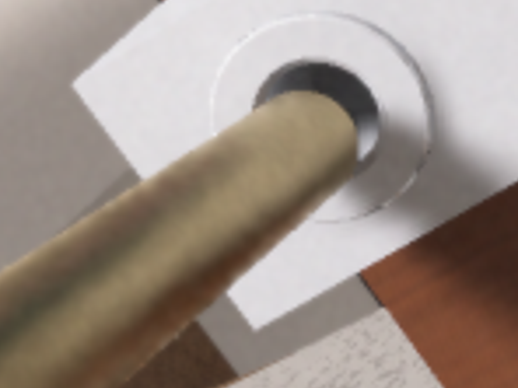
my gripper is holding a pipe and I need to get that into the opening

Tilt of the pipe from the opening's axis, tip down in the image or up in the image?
Down
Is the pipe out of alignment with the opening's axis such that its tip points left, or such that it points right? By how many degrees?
Right, 3 deg
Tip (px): x=303, y=146
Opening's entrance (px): x=319, y=121
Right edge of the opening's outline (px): x=377, y=121
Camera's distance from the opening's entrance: 19.8 cm
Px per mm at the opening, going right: 8.9
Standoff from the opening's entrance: 7.1 mm
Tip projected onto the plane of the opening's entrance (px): x=319, y=121
